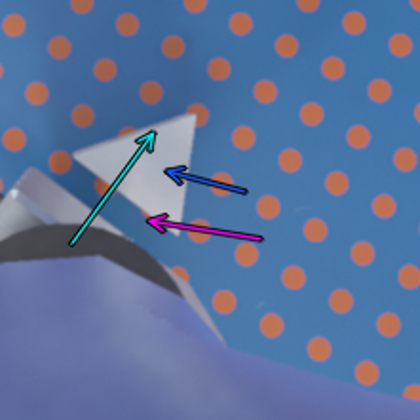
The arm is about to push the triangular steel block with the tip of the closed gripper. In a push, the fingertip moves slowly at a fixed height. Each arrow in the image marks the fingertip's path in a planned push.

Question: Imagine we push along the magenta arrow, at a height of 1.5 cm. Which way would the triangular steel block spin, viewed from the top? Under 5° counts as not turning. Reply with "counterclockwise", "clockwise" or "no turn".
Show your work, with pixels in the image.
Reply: The push goes from (260, 238) to (149, 221).
In the image, it goes mostly left.
The center of mass is at (146, 166).
The push's line passes below the center of mass.
Pushing left, below the center of mass, turns it clockwise.
Answer: clockwise
